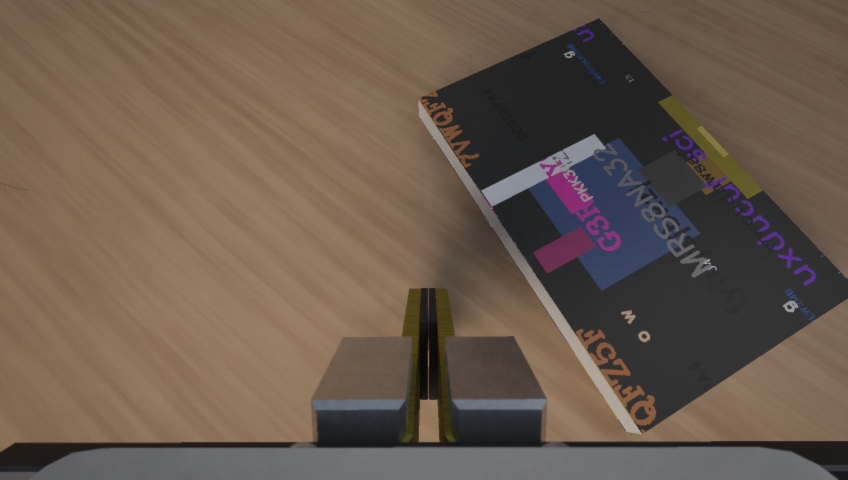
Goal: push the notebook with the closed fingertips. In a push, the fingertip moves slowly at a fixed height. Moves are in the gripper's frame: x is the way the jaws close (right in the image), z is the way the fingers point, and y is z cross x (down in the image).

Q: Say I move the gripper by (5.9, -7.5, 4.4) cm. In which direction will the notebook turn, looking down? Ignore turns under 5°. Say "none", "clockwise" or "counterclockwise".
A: clockwise

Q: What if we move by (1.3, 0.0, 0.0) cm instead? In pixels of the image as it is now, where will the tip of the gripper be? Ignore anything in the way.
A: (464, 319)
